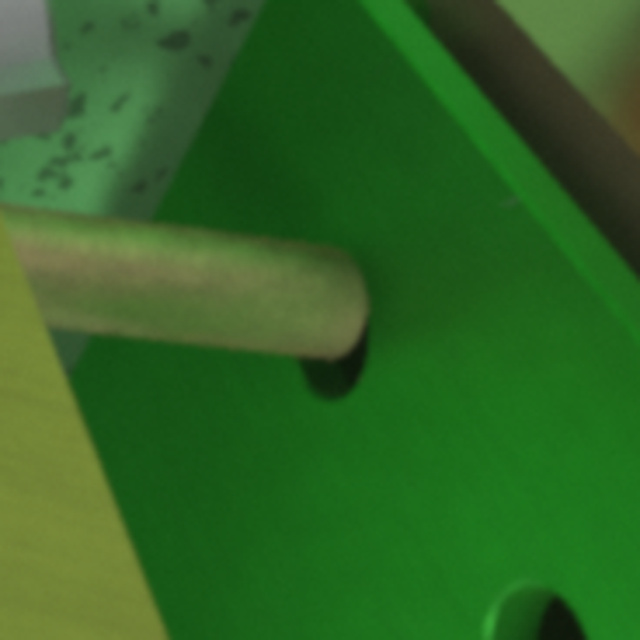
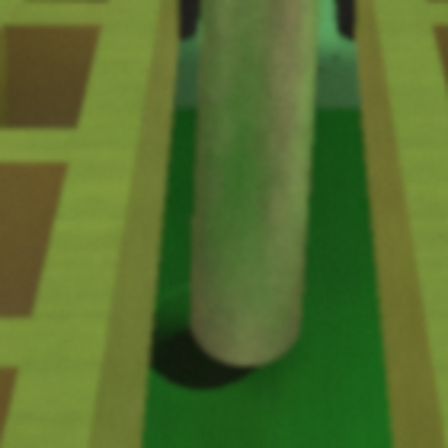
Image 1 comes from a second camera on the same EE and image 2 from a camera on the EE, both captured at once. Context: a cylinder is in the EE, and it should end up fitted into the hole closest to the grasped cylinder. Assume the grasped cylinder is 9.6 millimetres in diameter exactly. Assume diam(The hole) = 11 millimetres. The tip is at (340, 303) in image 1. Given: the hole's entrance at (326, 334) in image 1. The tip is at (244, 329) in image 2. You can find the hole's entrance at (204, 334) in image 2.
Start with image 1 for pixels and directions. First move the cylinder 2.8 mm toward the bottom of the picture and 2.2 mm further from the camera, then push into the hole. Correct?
Yes. It's already straight, so go ahead.
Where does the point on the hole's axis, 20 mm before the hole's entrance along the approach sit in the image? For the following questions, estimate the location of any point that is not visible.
(143, 321)
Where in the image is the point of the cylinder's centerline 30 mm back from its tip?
(62, 269)
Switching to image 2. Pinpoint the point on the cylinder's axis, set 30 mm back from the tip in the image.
(258, 61)
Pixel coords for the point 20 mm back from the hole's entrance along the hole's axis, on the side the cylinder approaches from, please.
(201, 160)
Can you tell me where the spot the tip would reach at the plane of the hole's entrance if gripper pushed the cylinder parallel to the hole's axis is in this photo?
(244, 332)
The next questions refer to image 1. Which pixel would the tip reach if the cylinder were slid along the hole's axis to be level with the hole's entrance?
(342, 303)
